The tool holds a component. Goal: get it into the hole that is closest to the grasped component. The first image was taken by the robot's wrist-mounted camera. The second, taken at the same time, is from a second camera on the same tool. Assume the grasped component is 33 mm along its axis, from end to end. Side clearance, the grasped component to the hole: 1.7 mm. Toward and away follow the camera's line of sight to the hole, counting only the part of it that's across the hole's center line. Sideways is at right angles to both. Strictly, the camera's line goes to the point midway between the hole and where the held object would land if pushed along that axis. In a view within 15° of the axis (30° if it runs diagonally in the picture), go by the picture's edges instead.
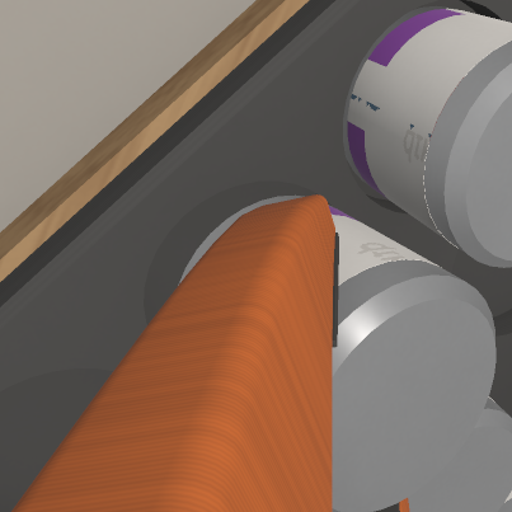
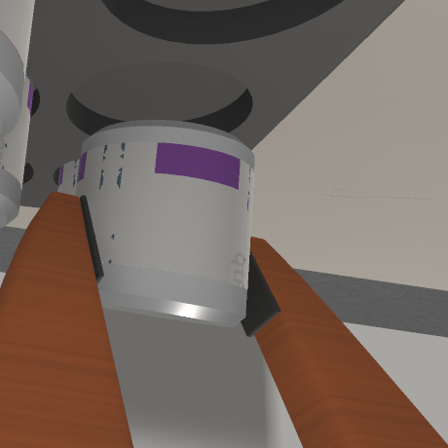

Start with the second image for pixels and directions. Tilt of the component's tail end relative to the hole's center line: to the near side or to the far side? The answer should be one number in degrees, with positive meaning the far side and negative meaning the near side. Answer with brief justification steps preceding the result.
Leading end at (164, 146)
30 mm back along its center line: (149, 294)
If it were straight, that would be at (161, 294)
The difference has a component of 3.0 px to the far side
At about 0.94 px/mm, that's 3.0 / 0.94 = 3.2 mm
Its tail end leans asin(3.2 / 30) = 6° that way, so its leading end points to the near side
So: 6
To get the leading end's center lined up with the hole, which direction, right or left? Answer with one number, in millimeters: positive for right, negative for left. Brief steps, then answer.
Leading end at (164, 146), hole at (154, 111)
Gap along the axis ≈ 7.2 mm
Pushed straight in, it lands at (165, 115)
Its miss has a component of 10.8 px right
Scale that way ≈ 5.08 px/mm
Offset = 10.8 / 5.08 = 2.1 mm
So: -2.1
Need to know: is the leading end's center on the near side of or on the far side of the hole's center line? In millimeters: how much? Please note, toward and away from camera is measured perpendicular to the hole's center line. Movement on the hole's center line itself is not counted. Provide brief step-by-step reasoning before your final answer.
The second image: leading end at (164, 146), hole at (154, 111)
The first image: leading end at (268, 293), hole at (254, 285)
Let g be the gap along the axis, d the offset away from the second image's camera, and s the offset to the right in the second image
s ≈ 2.1 mm
In the second image it looks 7.0 mm out along the axis: 0.88 g + 0.48 d = 7.0
In the first image it looks 0.8 mm across the axis (right is positive): 0.95 d - 0.32 s = 0.8
Solving: g = 7.1 mm, d = 1.5 mm
So: far side, 1.5 mm
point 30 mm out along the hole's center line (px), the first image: (341, 392)
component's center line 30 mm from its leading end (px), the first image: (390, 394)
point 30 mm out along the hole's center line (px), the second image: (150, 253)
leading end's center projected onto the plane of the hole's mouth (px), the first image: (250, 272)
